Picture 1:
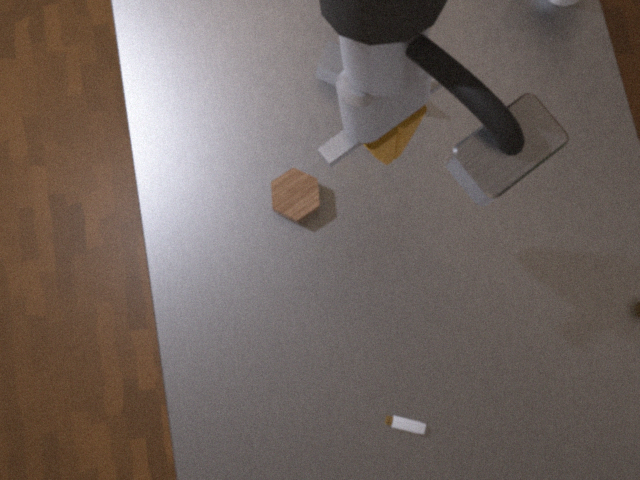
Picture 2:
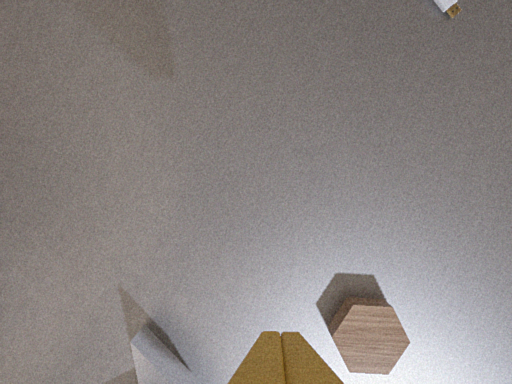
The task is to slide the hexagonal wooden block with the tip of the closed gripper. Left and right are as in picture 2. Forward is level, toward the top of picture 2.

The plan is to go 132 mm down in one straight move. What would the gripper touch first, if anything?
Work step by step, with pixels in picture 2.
Path of the gripper's tip: (280, 348) to (269, 267)
Height above the table: 118 mm to -14 mm
After 117 mm, a finger hits the table at (264, 280).
Answer: The table
